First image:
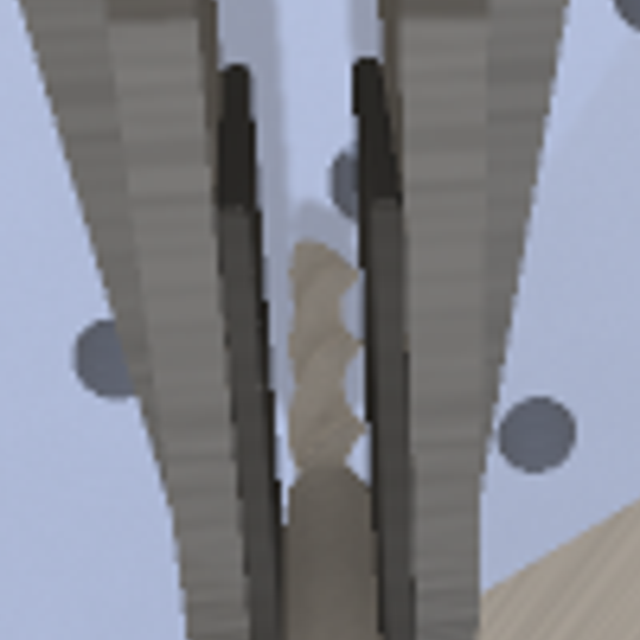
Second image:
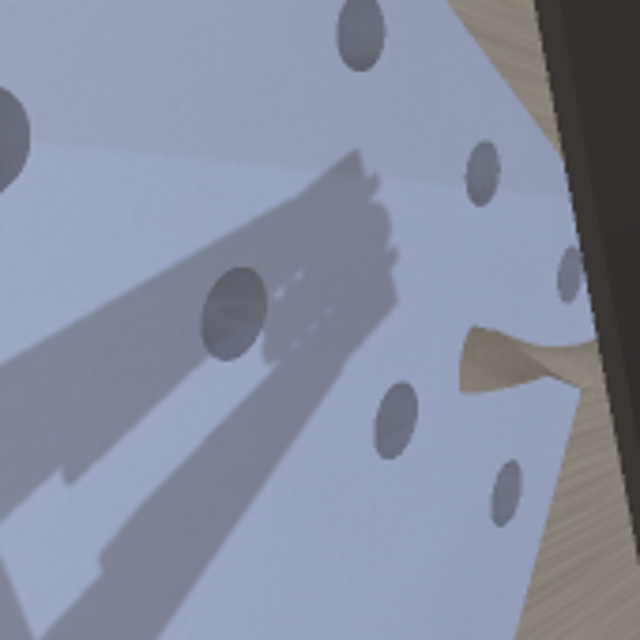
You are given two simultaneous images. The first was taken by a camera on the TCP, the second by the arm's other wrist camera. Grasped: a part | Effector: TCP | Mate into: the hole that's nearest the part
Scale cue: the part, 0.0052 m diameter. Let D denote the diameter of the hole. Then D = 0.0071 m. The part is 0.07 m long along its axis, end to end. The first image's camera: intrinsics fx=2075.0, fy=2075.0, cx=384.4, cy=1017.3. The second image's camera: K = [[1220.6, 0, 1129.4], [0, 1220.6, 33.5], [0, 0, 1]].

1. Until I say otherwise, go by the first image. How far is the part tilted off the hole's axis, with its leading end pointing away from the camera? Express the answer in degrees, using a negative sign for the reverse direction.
-1
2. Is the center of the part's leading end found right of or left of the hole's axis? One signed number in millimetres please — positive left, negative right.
4.3
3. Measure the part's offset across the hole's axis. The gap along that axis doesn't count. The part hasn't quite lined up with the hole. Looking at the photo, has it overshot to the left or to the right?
It has overshot to the left.
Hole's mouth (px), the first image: [372, 181]
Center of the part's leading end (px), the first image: [324, 262]
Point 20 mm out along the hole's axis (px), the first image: [383, 271]
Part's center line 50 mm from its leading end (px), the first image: [331, 592]
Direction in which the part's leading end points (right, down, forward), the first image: [-0.03, -0.65, 0.76]
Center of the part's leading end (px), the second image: [467, 359]
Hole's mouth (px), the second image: [235, 313]
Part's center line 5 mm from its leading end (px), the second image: [531, 361]
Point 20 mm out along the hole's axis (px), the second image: [497, 317]
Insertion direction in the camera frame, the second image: [-1.00, -0.02, -0.01]
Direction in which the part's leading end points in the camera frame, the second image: [-1.00, -0.03, -0.03]
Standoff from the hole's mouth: 16.7 mm
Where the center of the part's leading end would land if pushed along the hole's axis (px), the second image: [253, 356]
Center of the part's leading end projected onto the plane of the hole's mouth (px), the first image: [319, 188]
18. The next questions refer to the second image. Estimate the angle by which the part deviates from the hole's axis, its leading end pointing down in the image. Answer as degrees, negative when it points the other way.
0
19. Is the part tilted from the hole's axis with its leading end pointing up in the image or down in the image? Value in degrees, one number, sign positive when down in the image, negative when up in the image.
0
